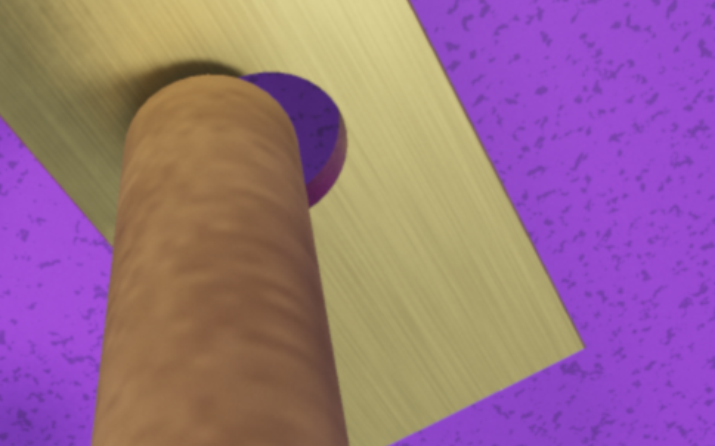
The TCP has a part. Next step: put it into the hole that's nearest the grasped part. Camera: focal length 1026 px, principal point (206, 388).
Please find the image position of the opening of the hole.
(264, 152)

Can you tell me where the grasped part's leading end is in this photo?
(211, 150)

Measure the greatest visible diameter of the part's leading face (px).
137 px

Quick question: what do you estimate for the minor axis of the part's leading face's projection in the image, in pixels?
125 px

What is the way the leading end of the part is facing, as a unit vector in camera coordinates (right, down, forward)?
[-0.01, -0.64, 0.77]

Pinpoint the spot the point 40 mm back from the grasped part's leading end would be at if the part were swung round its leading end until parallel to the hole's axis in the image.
(254, 375)

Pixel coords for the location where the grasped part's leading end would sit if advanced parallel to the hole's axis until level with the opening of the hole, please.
(208, 137)

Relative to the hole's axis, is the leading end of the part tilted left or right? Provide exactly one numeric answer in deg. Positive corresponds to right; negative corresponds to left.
4

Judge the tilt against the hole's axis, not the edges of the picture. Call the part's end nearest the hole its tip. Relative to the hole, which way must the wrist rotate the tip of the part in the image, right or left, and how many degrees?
Left, 4 degrees

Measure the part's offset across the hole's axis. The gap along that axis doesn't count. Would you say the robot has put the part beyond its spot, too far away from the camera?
No

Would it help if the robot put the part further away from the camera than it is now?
Yes

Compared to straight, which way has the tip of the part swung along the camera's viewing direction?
Away from the camera

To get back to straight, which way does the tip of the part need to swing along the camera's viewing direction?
Toward the camera
